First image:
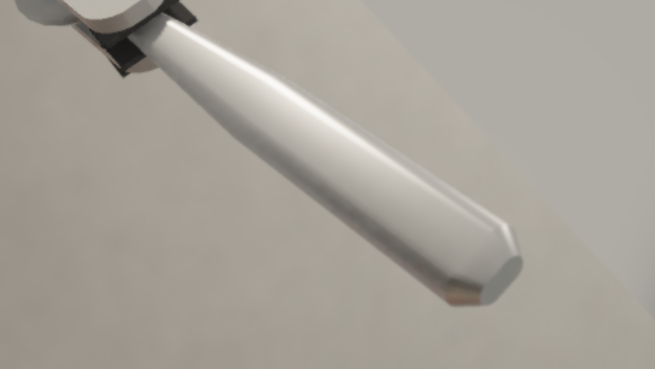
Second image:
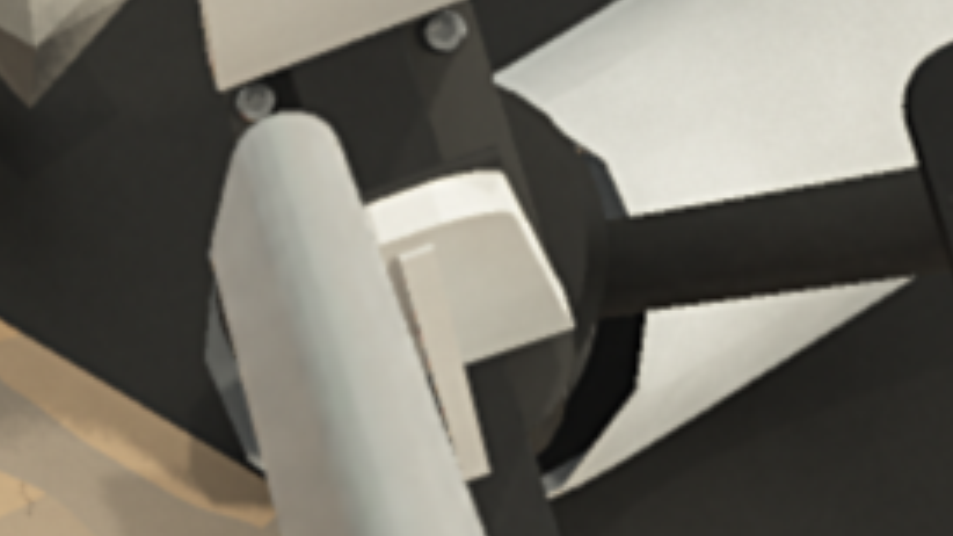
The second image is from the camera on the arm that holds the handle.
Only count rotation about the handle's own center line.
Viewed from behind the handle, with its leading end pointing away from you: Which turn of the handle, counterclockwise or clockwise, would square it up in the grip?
Counterclockwise
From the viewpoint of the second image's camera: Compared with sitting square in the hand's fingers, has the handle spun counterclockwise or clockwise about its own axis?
Clockwise
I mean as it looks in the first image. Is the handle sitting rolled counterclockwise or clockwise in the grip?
Counterclockwise
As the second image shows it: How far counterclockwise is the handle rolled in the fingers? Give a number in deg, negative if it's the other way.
-6.6
